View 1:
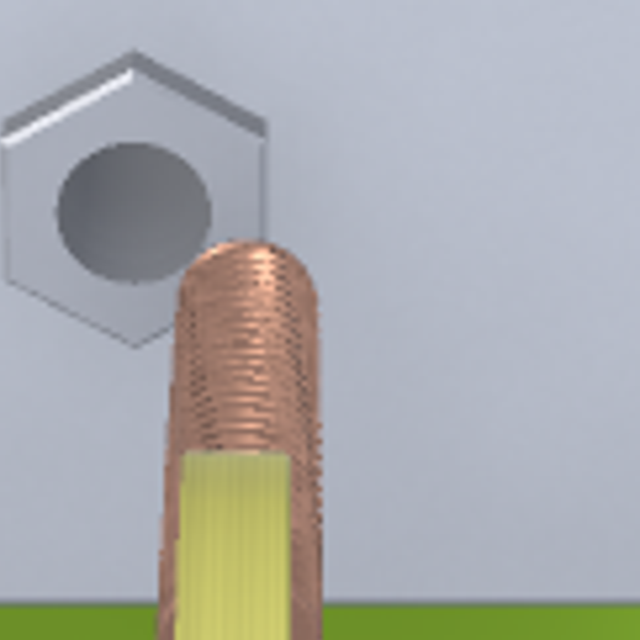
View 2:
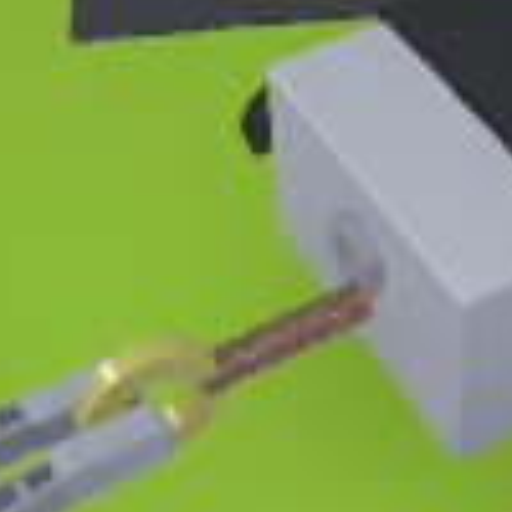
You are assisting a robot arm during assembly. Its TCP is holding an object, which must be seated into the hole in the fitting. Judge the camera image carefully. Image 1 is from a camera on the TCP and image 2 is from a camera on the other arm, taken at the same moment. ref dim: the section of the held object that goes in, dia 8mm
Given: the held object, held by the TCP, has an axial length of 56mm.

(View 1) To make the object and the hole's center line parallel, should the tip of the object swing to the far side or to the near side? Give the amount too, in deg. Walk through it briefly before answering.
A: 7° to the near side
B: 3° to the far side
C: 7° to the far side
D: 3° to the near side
Tip at [247, 299]
30 mm back along its center line: [239, 603]
If it were straight, that would be at [250, 575]
The difference has a component of 28.7 px to the far side
At about 18.65 px/mm, that's 28.7 / 18.65 = 1.5 mm
Its back end leans asin(1.5 / 30) = 3° that way, so its tip points to the near side
Answer: B
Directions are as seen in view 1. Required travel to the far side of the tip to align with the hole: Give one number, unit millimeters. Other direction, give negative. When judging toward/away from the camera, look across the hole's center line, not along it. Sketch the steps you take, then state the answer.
View 1: tip at [247, 299], hole at [133, 213]
View 2: tip at [363, 299], hole at [347, 257]
Let g be the gap along the axis, d the offset away from view 1's camera, and s the offset to the right in view 1
s ≈ 6.3 mm
In view 1 it looks 4.3 mm out along the axis: 0.41 g + 0.91 d - 0.04 s = 4.3
In view 2 it looks 0.3 mm out along the axis: 0.95 g + 0.26 d - 0.19 s = 0.3
Solving: g = 0.2 mm, d = 4.9 mm
Answer: -4.9
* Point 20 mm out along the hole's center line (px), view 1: [124, 380]
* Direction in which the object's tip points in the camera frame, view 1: [0.02, -0.36, 0.93]
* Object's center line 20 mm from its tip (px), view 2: [264, 346]
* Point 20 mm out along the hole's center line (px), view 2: [248, 301]
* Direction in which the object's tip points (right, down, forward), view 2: [0.85, -0.43, 0.31]
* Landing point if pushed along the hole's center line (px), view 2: [365, 298]
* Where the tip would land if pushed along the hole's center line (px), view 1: [247, 296]
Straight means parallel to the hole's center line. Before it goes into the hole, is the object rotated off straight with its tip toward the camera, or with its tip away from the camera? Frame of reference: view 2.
It's rotated with its tip toward the camera.
